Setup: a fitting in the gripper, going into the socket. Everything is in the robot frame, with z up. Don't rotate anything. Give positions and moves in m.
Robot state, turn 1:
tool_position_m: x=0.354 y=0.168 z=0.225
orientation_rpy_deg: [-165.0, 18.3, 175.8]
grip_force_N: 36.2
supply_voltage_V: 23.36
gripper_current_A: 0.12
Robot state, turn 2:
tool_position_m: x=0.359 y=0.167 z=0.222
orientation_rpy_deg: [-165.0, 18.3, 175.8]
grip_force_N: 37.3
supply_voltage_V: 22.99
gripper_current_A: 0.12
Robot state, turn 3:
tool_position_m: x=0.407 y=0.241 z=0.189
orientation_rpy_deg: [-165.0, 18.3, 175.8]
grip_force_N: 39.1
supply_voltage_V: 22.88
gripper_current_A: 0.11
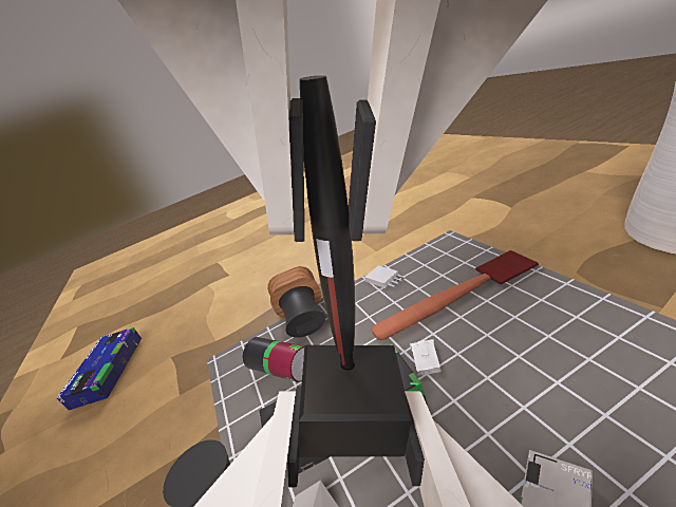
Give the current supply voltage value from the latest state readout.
22.88 V
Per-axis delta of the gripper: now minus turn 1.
x=0.053 y=0.073 z=-0.036
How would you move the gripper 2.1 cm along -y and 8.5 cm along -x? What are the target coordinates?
x=0.322 y=0.220 z=0.189
